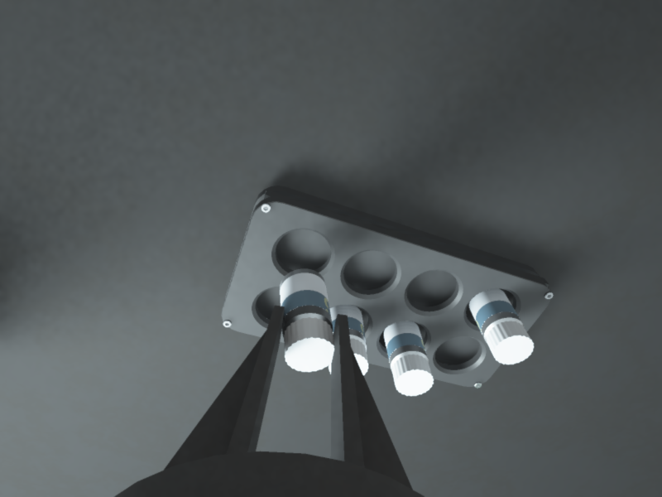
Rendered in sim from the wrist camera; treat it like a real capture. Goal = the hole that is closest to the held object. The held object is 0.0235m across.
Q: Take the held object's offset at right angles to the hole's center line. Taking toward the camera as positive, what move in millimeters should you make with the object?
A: 2.8 mm

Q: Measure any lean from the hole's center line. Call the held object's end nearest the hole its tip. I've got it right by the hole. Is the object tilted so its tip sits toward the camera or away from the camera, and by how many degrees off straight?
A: Tip toward the camera, 4.0°

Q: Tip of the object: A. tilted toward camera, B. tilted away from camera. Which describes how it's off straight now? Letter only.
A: A

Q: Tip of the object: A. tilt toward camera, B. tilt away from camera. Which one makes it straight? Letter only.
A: B

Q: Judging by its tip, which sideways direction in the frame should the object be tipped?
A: Right

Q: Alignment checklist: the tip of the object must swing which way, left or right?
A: right

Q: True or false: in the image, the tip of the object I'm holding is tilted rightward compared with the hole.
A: False
